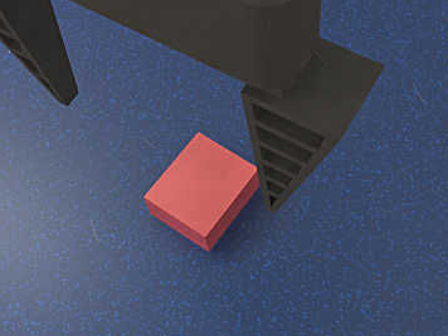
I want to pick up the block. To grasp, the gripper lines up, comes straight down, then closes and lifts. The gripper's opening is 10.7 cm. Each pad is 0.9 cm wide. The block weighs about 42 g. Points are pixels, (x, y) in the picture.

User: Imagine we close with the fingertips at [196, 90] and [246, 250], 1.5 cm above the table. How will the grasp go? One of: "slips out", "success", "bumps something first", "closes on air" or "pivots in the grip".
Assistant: slips out
